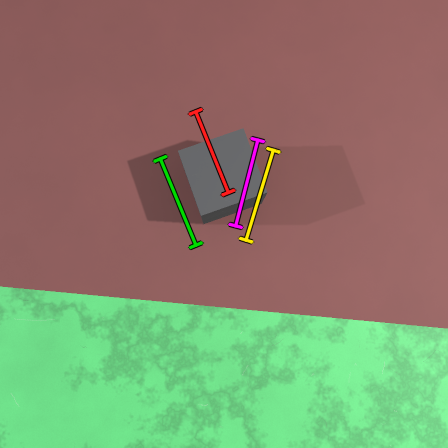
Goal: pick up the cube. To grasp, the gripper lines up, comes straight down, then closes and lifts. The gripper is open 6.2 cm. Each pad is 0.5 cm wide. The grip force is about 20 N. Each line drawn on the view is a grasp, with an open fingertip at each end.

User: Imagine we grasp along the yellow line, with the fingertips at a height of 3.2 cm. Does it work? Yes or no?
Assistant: No
